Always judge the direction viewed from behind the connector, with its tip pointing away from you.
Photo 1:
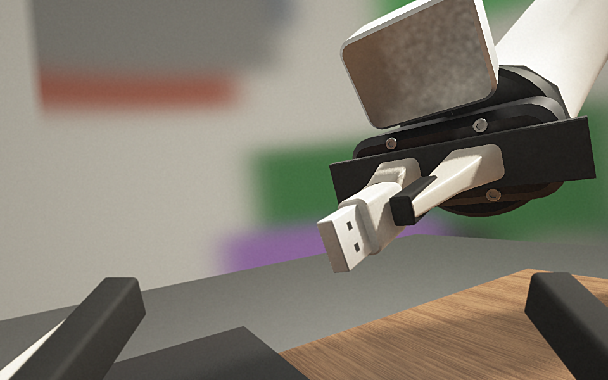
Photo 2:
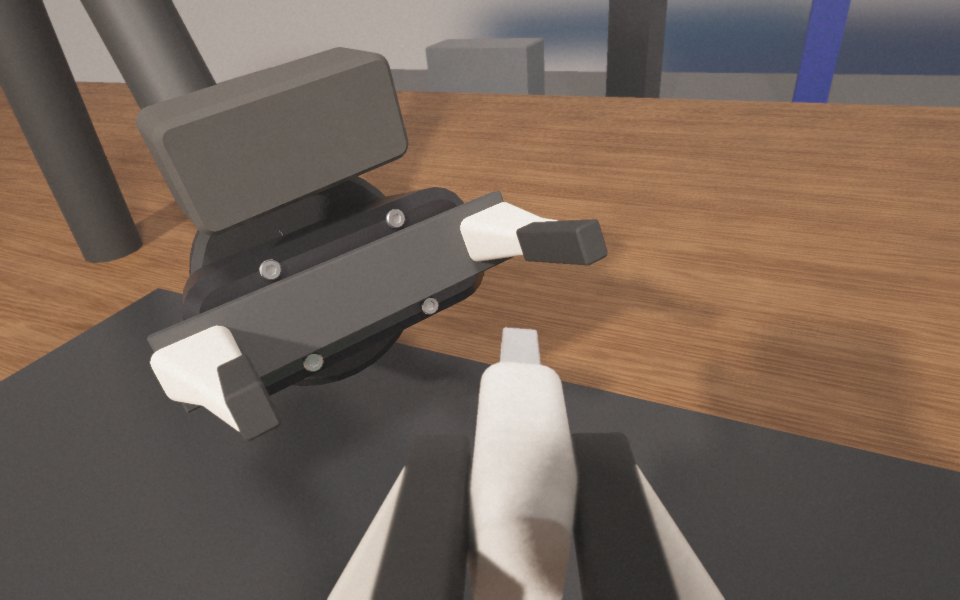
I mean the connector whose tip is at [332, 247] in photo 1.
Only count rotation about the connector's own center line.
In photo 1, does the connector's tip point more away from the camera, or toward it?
Toward
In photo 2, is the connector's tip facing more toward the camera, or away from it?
Away
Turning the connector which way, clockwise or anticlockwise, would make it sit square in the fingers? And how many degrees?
Anticlockwise, 6°
